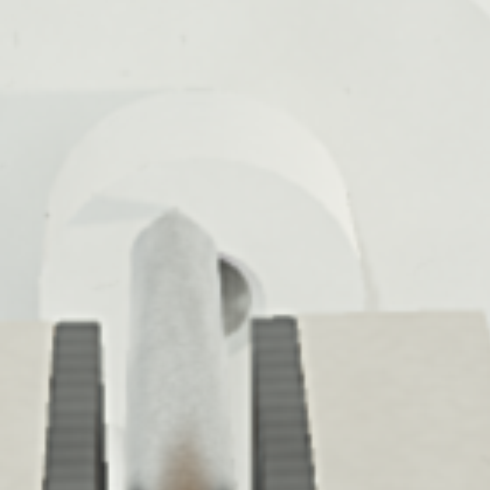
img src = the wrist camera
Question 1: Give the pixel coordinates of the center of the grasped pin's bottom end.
(172, 212)
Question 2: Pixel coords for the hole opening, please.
(202, 306)
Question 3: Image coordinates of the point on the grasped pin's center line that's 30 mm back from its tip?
(177, 422)
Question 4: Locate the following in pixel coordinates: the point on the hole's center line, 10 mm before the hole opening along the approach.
(206, 384)
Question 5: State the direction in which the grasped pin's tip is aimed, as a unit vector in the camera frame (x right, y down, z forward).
[-0.03, -0.40, 0.92]
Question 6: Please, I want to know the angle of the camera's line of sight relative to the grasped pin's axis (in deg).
20°
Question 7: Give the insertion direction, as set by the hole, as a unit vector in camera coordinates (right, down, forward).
[-0.04, -0.47, 0.88]
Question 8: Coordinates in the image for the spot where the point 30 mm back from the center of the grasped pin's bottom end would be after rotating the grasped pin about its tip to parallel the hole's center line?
(180, 468)
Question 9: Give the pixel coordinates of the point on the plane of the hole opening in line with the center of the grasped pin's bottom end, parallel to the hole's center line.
(172, 211)
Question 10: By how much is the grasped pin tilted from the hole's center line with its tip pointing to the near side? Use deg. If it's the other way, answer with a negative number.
-5
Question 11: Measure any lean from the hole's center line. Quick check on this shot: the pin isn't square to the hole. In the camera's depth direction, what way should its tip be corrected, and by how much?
Toward the camera, 5°
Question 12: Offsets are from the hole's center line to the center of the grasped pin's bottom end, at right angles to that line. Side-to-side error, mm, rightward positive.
-2 mm
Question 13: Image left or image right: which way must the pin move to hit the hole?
Image right
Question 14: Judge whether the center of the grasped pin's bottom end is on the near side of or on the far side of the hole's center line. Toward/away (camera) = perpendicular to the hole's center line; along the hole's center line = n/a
near side
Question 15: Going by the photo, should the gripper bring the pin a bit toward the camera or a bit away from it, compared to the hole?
A bit away from the camera, 7 mm.
